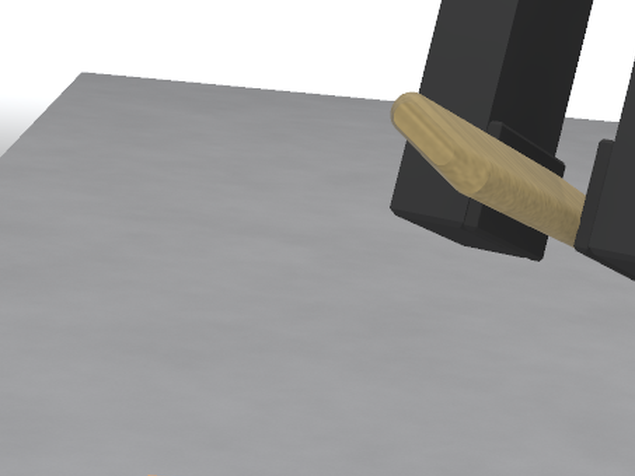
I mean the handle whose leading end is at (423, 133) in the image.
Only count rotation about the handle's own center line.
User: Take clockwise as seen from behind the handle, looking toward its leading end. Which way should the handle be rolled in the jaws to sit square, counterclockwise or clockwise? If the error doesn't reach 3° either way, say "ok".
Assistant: Clockwise
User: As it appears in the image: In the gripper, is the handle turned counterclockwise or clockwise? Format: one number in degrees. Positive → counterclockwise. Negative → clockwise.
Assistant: -31
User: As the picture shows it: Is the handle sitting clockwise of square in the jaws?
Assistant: Yes
